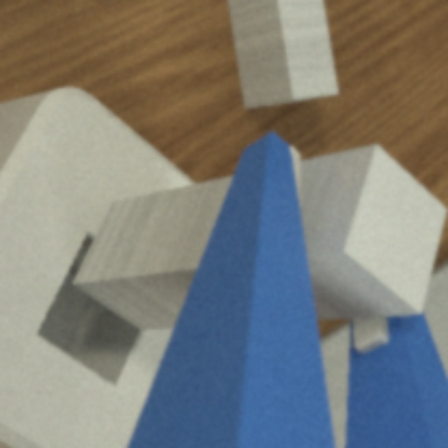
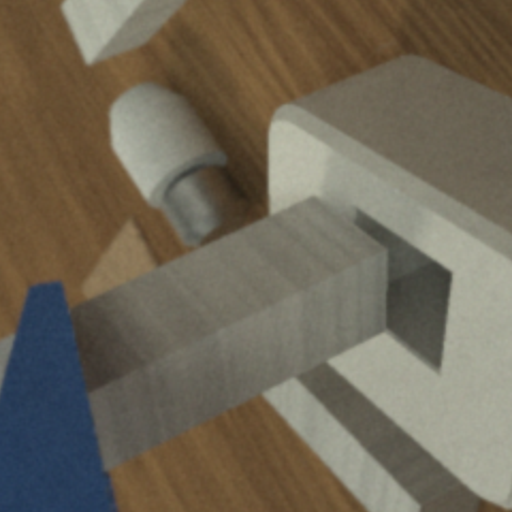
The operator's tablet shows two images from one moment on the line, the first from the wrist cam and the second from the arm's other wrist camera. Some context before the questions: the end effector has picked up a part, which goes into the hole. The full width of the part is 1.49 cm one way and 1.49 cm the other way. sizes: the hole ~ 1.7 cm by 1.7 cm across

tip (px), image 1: (126, 265)
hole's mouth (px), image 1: (103, 309)
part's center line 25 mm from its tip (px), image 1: (227, 252)
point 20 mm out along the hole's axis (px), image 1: (185, 311)
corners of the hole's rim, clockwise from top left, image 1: (88, 234), (160, 288), (117, 385), (38, 333)
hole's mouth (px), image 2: (395, 288)
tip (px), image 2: (350, 262)
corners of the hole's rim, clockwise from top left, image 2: (353, 207), (449, 273), (437, 371), (349, 301)
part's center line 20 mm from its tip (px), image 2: (226, 321)
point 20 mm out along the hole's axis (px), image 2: (270, 349)
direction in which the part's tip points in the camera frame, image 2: [0.90, -0.39, 0.18]
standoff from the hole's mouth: 0.9 mm
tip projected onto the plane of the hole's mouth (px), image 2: (355, 259)
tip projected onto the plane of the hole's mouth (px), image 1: (123, 266)

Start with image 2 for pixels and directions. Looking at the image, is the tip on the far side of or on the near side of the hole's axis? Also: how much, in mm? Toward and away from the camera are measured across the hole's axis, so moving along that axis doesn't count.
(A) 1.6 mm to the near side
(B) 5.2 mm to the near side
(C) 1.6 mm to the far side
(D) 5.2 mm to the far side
D

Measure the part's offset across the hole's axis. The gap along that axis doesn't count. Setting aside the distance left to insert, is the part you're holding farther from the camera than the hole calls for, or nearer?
Farther

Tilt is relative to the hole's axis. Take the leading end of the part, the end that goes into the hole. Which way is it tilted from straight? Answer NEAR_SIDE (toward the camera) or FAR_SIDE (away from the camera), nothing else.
NEAR_SIDE

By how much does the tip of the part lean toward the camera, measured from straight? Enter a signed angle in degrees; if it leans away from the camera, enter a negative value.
4°

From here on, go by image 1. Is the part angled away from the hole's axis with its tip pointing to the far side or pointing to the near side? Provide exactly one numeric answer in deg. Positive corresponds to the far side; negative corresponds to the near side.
2

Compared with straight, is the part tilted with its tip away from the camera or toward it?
It's tilted with its tip away from the camera.
